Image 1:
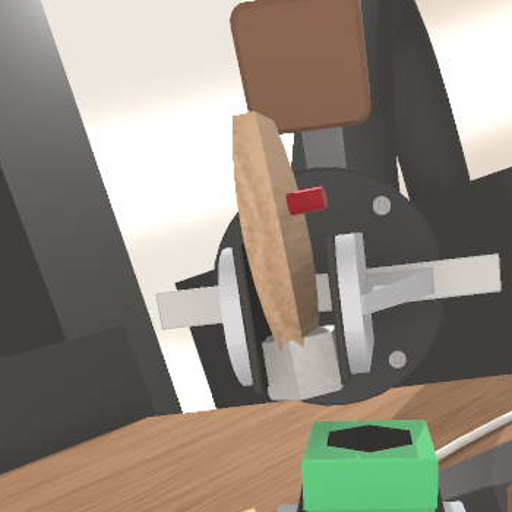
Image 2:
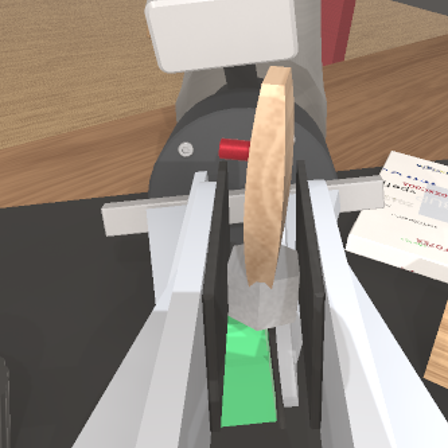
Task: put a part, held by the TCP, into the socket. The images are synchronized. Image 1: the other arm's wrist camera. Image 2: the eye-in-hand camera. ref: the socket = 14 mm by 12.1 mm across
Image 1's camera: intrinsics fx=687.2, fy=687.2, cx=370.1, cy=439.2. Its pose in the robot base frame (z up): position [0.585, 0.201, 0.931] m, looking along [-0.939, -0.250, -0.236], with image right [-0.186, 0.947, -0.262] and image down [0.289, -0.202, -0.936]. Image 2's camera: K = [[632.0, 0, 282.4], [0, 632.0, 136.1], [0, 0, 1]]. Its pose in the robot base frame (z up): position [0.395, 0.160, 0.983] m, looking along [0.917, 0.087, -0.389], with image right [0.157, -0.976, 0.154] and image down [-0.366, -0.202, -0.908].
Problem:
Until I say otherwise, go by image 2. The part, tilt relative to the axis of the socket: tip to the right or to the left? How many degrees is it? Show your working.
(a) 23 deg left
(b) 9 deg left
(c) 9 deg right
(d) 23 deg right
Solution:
Tip at (262, 306)
30 mm back along its center line: (272, 141)
If it were straight, that would be at (241, 142)
The difference has a component of 31.3 px to the right
At about 6.57 px/mm, that's 31.3 / 6.57 = 4.8 mm
Its back end leans asin(4.8 / 30) = 9° that way, so its tip points to the left
Answer: b

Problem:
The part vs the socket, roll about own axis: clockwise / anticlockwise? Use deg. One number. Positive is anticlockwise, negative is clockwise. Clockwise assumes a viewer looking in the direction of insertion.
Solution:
-8

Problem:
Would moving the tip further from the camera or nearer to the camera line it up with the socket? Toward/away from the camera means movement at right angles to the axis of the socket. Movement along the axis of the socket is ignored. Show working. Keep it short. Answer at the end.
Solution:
Image 2: tip at (262, 306), socket at (215, 294)
Image 1: tip at (310, 389), socket at (369, 437)
Let g be the gap along the axis, d the offset away from image 2's camera, and s the offset to the right in image 2
s ≈ 7.9 mm
In image 2 it looks -3.5 mm out along the axis: 0.83 g + 0.56 d - 0.02 s = -3.5
In image 1 it looks 7.8 mm out along the axis: 0.96 g - 0.29 d - 0.03 s = 7.8
Solving: g = 4.5 mm, d = -12.7 mm
Answer: Further
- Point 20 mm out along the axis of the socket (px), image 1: (367, 298)
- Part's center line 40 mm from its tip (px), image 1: (254, 121)
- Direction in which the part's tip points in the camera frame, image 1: [0.18, 0.94, 0.28]
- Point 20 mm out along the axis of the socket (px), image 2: (200, 199)
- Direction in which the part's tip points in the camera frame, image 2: [-0.06, 0.93, 0.36]
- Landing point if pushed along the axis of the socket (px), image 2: (265, 329)
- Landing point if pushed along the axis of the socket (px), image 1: (311, 417)

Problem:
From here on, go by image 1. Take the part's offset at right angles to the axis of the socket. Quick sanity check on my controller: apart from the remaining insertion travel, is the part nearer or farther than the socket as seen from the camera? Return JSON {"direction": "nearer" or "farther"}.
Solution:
{"direction": "farther"}

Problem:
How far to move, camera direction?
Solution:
12.2 mm toward the camera.

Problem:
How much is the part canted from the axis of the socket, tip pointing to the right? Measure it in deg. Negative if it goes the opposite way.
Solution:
9

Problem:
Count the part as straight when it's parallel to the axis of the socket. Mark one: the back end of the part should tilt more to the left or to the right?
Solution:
right
